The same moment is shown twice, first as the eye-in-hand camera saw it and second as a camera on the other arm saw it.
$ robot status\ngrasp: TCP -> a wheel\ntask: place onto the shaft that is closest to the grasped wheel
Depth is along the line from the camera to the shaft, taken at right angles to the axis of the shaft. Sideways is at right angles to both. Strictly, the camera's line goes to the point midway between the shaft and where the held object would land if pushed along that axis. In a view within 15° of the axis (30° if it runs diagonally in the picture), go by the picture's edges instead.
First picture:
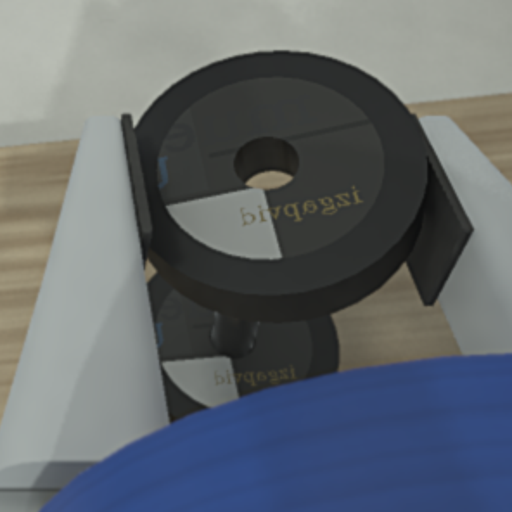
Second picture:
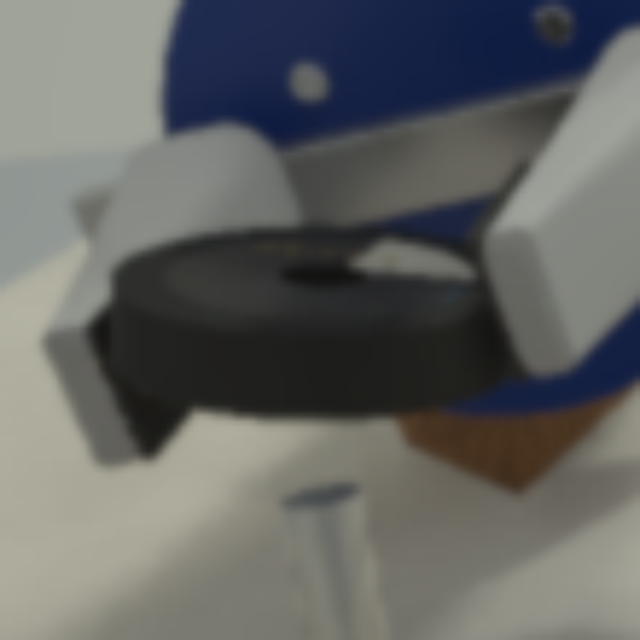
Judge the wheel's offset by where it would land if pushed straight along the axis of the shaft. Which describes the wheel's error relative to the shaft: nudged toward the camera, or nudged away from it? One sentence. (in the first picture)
It's nudged toward the camera.
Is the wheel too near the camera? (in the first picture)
Yes
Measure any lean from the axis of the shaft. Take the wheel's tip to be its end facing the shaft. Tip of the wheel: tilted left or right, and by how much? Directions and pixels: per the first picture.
Right by 12°
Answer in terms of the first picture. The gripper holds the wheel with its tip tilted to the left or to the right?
The tip is tilted to the right.
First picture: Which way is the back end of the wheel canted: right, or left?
It's canted left.
